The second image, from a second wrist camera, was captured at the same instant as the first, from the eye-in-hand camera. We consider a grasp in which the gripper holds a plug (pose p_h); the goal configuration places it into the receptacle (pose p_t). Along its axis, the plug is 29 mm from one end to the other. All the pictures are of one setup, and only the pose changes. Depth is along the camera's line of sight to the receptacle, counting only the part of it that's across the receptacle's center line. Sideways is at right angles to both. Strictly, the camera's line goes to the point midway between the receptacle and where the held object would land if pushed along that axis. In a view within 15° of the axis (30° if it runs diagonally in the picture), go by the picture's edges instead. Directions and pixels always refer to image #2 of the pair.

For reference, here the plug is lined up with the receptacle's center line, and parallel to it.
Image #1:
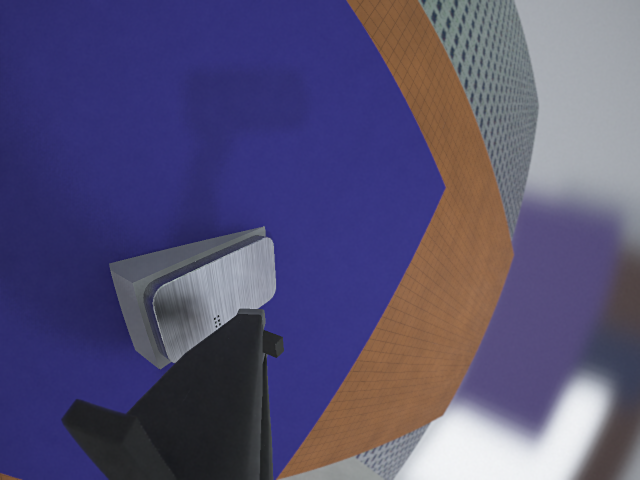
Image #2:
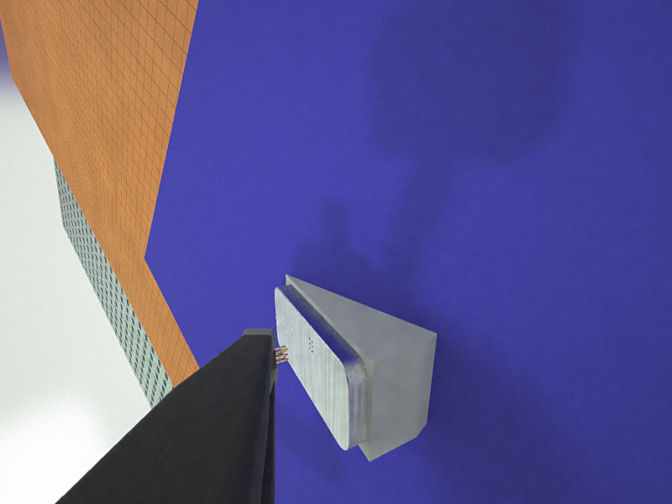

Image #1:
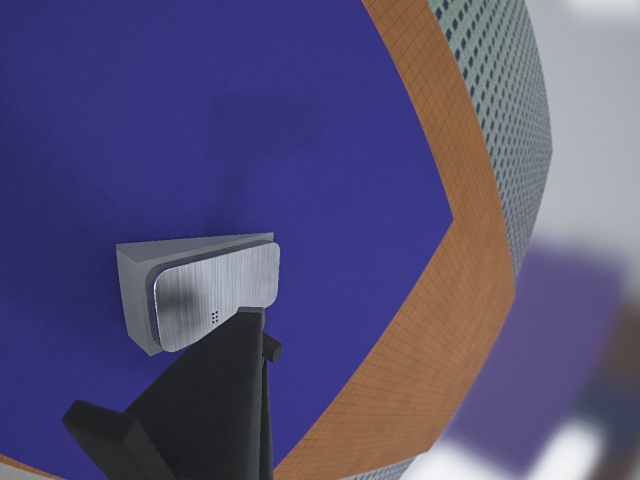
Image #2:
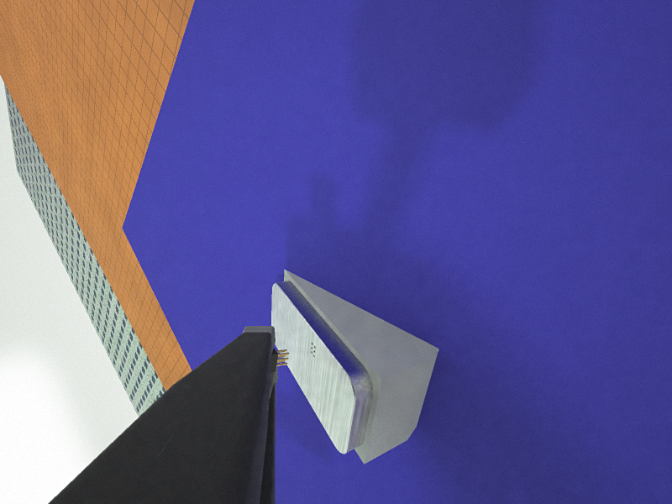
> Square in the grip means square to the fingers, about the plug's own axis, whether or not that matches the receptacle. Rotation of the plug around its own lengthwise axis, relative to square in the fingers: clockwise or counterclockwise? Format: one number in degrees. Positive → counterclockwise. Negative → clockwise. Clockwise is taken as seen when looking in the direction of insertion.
0
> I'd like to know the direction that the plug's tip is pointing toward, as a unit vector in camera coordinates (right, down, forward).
[0.83, 0.03, 0.55]

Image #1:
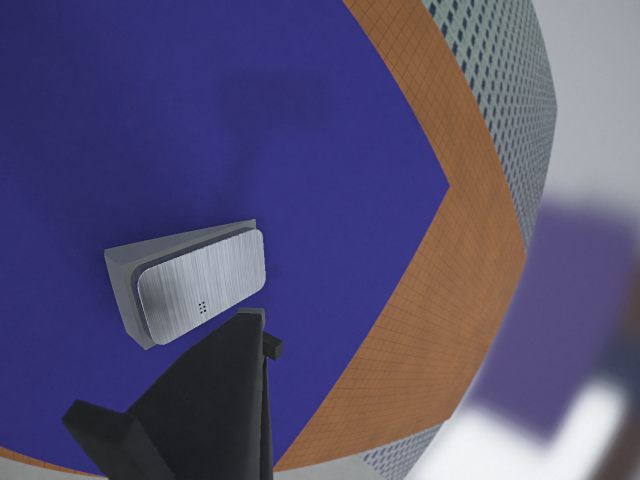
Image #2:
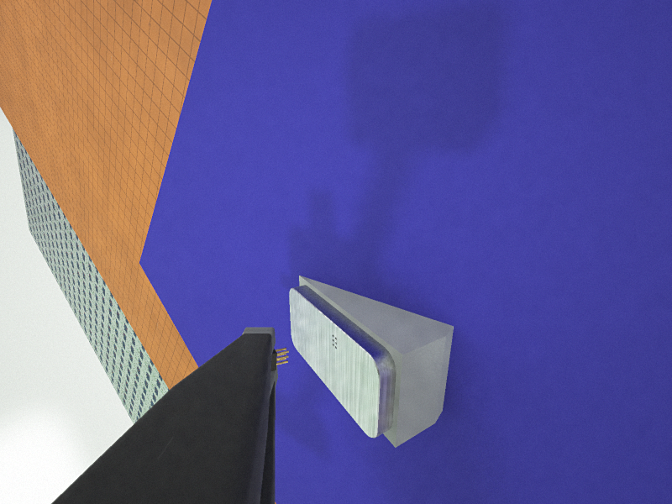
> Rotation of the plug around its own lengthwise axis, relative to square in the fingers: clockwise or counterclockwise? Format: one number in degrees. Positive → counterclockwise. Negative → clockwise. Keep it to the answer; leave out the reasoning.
0
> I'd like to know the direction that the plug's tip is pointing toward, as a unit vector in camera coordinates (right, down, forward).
[0.86, -0.05, 0.50]

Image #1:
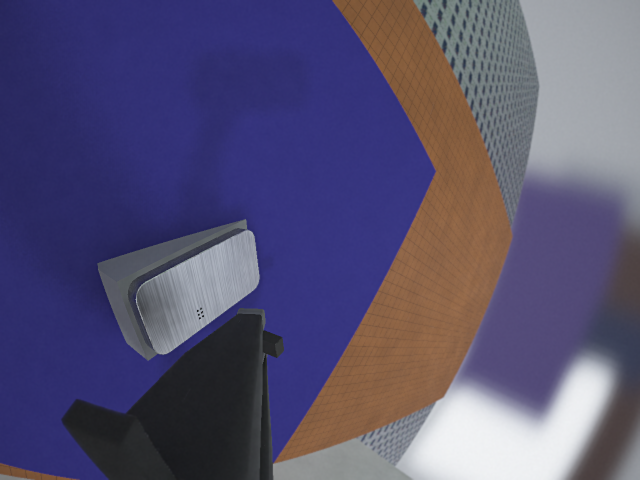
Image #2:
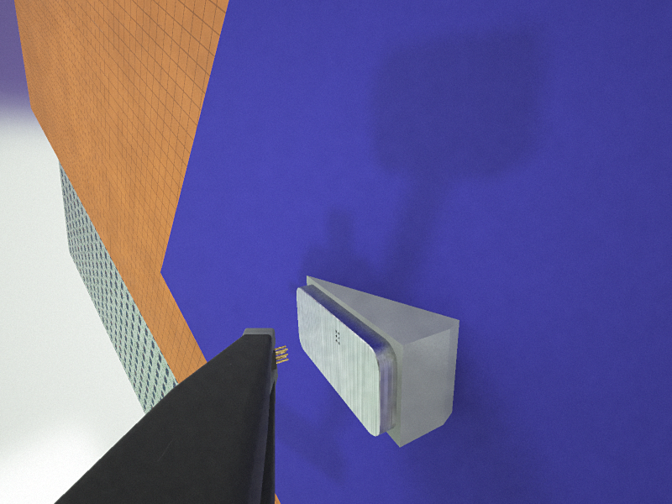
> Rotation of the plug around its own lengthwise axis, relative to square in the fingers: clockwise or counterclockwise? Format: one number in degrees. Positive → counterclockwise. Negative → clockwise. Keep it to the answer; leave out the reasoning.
4
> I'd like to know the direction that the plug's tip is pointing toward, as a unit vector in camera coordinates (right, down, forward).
[0.88, -0.14, 0.45]

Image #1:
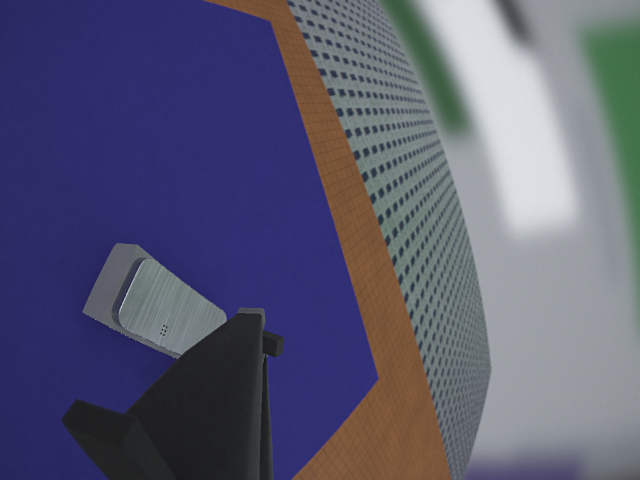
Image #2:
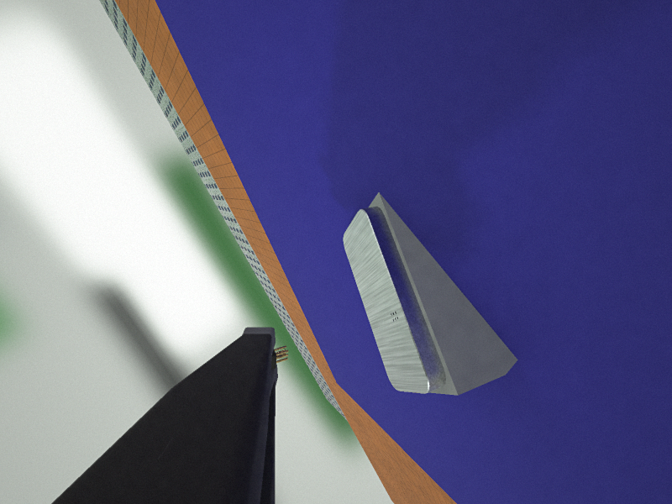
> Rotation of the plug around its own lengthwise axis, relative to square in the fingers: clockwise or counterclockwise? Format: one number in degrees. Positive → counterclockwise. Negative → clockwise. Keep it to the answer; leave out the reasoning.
-16
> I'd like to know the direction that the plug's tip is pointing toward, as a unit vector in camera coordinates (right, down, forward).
[0.88, -0.15, 0.44]

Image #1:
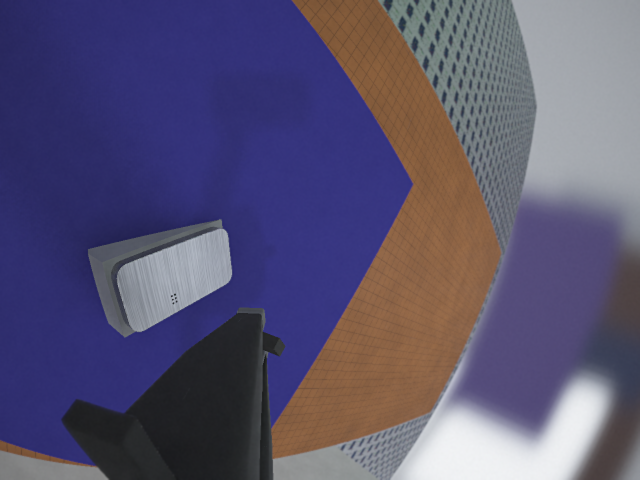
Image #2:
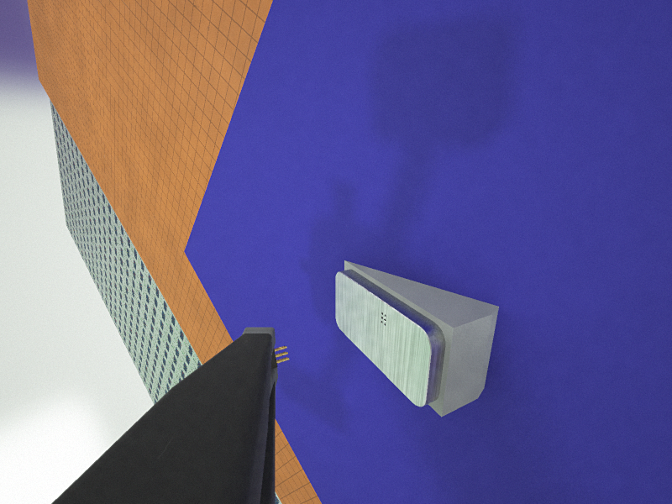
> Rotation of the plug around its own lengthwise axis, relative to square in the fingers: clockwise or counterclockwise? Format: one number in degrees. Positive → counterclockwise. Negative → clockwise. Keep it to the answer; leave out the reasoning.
28
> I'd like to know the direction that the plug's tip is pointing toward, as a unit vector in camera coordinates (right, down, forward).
[0.88, -0.15, 0.44]
